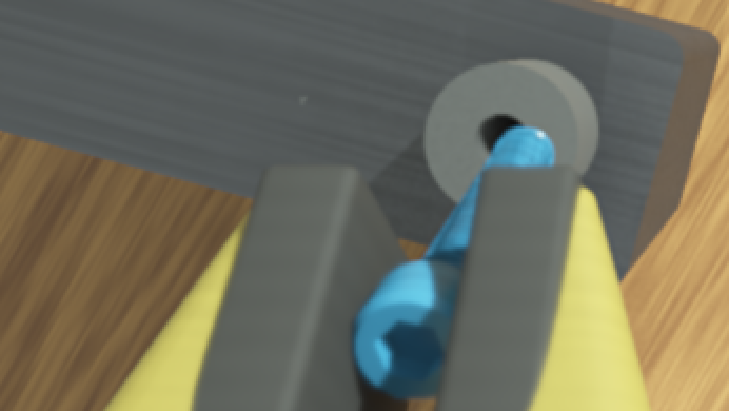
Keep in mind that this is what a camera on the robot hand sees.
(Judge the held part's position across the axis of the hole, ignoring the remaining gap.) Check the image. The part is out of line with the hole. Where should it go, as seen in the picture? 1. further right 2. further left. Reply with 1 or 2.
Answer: 2
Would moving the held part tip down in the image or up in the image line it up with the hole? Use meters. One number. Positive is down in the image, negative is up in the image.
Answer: 0.0004
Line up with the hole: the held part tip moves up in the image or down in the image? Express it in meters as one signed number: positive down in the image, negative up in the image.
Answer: 0.0004
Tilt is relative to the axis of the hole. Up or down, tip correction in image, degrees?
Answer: Down 16.9°
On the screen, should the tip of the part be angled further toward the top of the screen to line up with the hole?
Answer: No
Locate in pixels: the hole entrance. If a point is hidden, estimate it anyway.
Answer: (501, 139)
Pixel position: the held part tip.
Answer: (526, 152)
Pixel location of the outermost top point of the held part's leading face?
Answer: (524, 126)
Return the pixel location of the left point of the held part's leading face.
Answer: (498, 152)
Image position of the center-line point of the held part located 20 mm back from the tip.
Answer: (461, 263)
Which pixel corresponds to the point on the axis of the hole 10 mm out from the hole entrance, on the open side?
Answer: (472, 150)
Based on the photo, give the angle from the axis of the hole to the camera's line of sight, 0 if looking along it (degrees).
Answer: 15.6
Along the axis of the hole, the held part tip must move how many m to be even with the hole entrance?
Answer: 0.0164 m
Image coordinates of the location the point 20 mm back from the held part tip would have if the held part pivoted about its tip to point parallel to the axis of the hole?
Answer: (457, 182)
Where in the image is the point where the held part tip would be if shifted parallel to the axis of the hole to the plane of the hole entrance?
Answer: (566, 135)
